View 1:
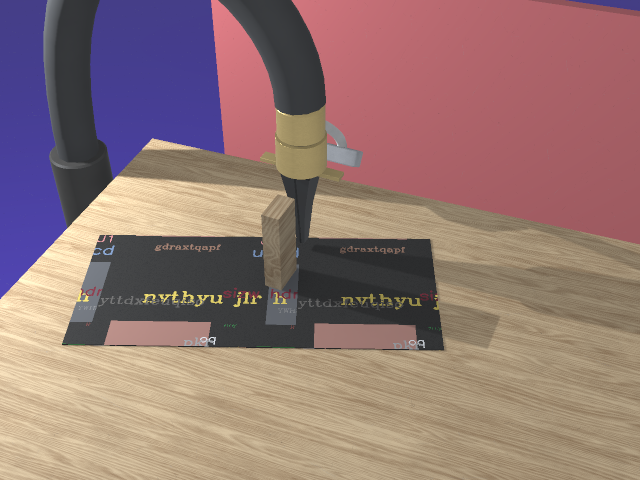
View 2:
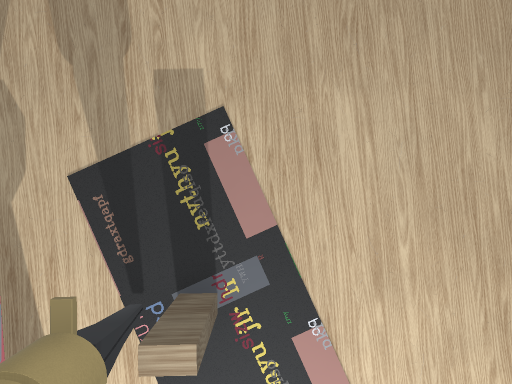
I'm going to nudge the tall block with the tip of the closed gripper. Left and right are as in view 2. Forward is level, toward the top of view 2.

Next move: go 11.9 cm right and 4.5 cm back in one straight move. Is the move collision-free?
No.
